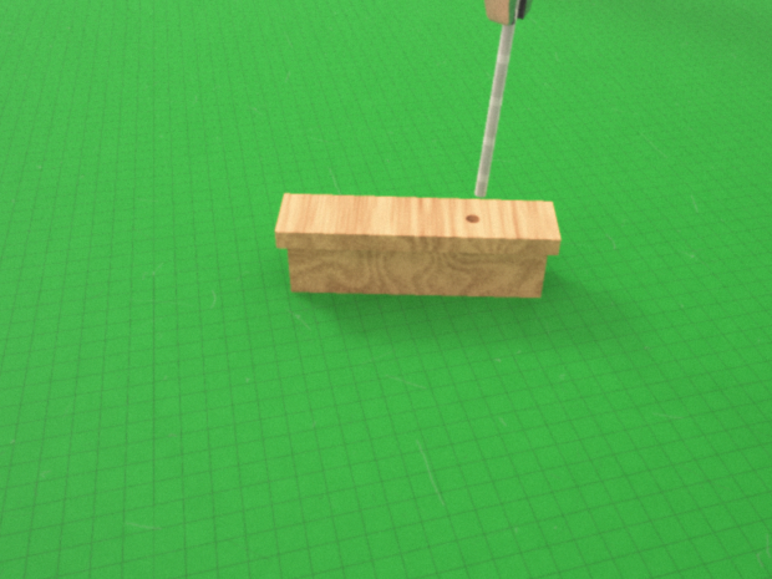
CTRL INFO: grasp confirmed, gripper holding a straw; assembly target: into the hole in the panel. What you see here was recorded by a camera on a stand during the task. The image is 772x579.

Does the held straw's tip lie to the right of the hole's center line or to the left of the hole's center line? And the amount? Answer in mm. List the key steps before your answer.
Tip at (480, 194), hole at (473, 218)
Gap along the axis ≈ 12.0 mm
Pushed straight in, it lands at (477, 221)
Its miss has a component of 4.9 px to the right
Scale that way ≈ 2.68 px/mm
Offset = 4.9 / 2.68 = 1.8 mm
Final answer: 1.8 mm right

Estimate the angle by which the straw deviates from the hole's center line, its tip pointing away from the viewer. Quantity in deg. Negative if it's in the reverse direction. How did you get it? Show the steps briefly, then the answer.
If it were straight, the straw would be seen about 57° from end-on
It's seen about 59° from end-on
Its tail end leans 59 - 57 = 2° away from the viewer, so its tip points toward the viewer
Final answer: -2

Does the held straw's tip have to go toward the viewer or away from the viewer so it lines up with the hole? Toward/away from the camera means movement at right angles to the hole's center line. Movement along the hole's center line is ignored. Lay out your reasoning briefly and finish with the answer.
Tip at (480, 194), hole at (473, 218)
Gap along the axis ≈ 12.0 mm
Pushed straight in, it lands at (477, 221)
Its miss has a component of 1.9 px toward the viewer
Scale that way ≈ 1.55 px/mm
Offset = 1.9 / 1.55 = 1.2 mm
Final answer: Away

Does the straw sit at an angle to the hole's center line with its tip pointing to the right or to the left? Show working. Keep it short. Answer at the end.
Tip at (480, 194)
50 mm back along its center line: (502, 64)
If it were straight, that would be at (492, 66)
The difference has a component of 10.0 px to the right
At about 3.07 px/mm, that's 10.0 / 3.07 = 3.3 mm
Its tail end leans asin(3.3 / 50) = 4° that way, so its tip points to the left
Final answer: Left

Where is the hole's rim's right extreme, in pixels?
(480, 219)

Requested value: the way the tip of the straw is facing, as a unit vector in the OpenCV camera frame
[-0.12, 0.81, 0.57]

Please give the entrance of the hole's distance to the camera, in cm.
29.5 cm
